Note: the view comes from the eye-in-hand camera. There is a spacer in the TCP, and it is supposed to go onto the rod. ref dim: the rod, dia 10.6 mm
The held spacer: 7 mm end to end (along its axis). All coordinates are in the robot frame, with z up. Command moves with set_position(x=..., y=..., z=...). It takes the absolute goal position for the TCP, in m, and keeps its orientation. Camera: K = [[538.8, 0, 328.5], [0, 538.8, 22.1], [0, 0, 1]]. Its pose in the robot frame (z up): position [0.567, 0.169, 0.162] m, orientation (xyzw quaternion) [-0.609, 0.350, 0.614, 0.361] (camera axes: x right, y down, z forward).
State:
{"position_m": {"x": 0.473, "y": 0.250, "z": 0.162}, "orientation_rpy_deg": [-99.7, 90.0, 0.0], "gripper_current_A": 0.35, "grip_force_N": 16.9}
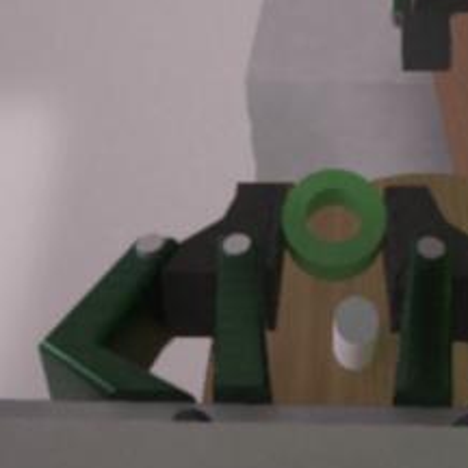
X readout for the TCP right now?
0.473 m
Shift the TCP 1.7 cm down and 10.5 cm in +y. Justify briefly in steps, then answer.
Now at {"x": 0.473, "y": 0.250, "z": 0.162}
Move by {"x": 0.000, "y": 0.105, "z": -0.017}
x: 0.473 + 0.000 = 0.473
y: 0.250 + 0.105 = 0.355
z: 0.162 - 0.017 = 0.145
Answer: set_position(x=0.473, y=0.355, z=0.145)
